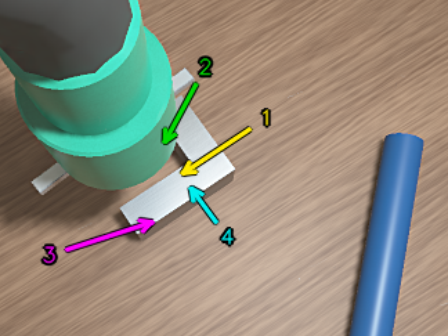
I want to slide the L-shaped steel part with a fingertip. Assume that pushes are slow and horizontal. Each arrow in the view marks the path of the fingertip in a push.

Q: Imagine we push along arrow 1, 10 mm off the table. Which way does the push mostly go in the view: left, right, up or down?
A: left

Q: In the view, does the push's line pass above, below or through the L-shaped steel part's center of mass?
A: Through it

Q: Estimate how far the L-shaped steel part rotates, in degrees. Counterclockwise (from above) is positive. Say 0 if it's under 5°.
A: 0
